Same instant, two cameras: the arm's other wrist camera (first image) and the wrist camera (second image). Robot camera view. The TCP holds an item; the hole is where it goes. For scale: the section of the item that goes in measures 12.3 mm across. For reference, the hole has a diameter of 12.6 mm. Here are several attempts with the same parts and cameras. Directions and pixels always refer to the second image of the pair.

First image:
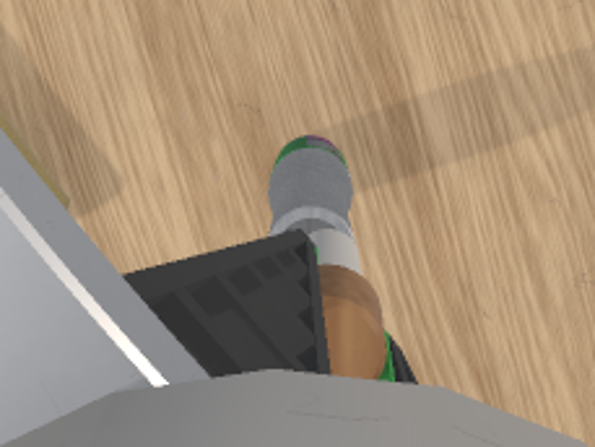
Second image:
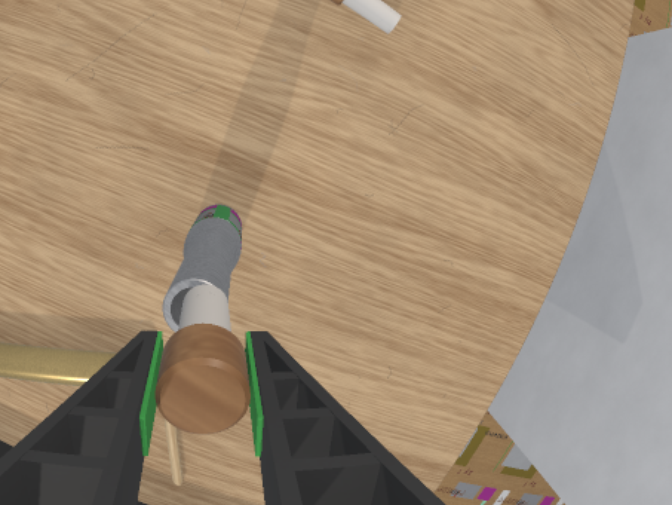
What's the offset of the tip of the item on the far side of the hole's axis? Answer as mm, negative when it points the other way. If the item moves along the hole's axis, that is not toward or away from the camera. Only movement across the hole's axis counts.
-2.3
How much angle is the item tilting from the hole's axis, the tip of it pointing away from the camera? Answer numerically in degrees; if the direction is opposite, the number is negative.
-3.8
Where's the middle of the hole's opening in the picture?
[194, 310]
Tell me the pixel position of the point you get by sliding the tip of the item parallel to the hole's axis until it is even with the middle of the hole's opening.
[205, 304]

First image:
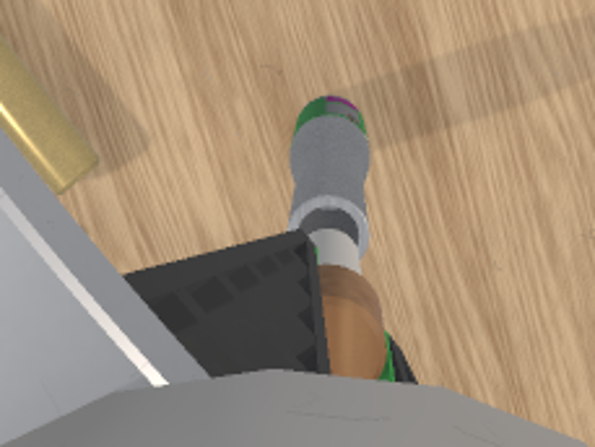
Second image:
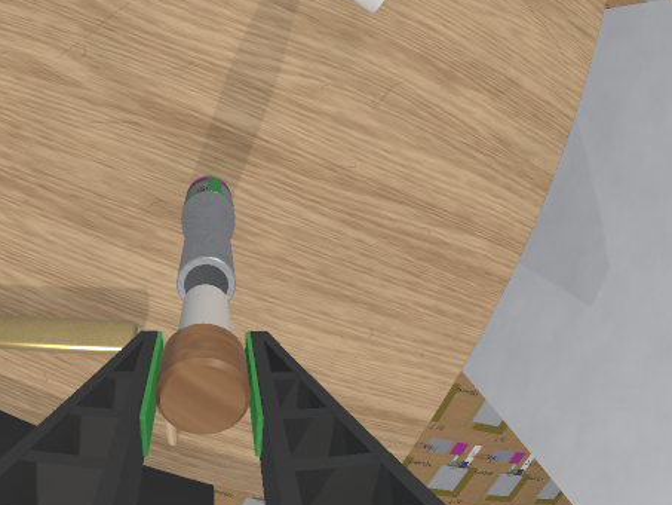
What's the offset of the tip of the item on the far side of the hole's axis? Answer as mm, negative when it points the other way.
0.0
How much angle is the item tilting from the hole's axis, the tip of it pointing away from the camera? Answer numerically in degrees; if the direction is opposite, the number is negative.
0.0
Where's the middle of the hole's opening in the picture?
[206, 285]
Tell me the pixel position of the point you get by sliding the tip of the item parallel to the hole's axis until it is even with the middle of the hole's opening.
[206, 285]

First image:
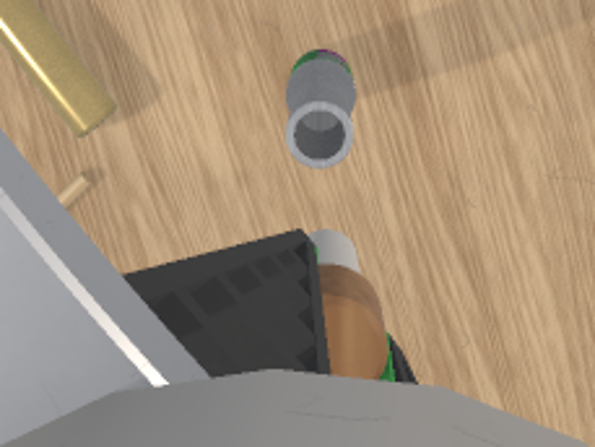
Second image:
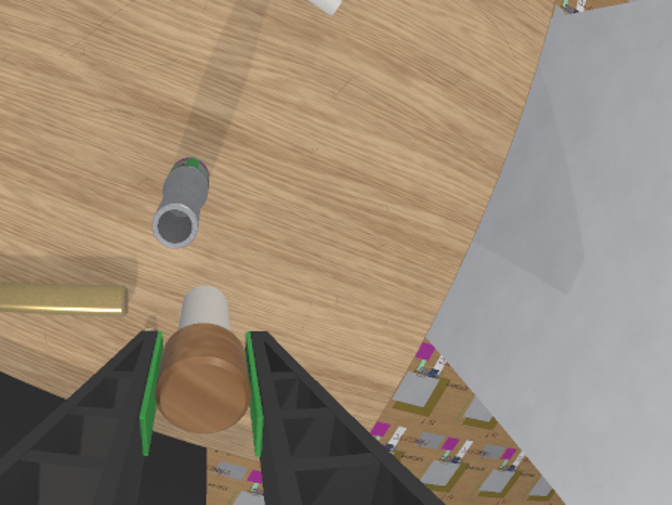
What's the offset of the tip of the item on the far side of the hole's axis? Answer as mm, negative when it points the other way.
5.3
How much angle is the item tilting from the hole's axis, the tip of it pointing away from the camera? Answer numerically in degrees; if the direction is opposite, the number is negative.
0.0
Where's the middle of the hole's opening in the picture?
[174, 226]
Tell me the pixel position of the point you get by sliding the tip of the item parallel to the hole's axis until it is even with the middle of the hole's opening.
[207, 245]
